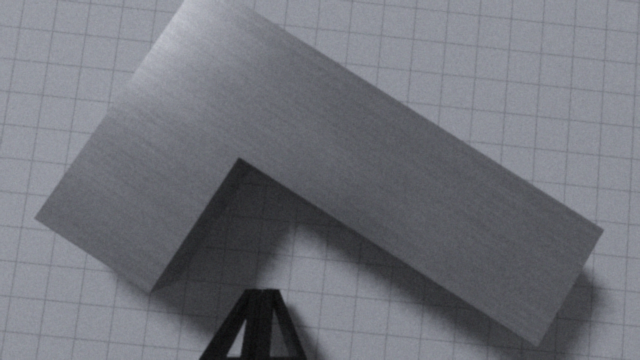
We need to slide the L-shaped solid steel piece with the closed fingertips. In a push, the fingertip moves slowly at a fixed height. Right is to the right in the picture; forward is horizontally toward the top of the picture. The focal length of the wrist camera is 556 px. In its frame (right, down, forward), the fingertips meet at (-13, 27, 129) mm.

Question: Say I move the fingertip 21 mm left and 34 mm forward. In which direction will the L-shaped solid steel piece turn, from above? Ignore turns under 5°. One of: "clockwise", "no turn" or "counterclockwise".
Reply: clockwise

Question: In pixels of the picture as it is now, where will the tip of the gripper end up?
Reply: (173, 153)

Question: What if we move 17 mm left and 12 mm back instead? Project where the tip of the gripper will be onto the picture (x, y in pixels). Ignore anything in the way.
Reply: (186, 349)

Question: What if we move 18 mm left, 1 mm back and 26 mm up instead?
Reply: (153, 317)
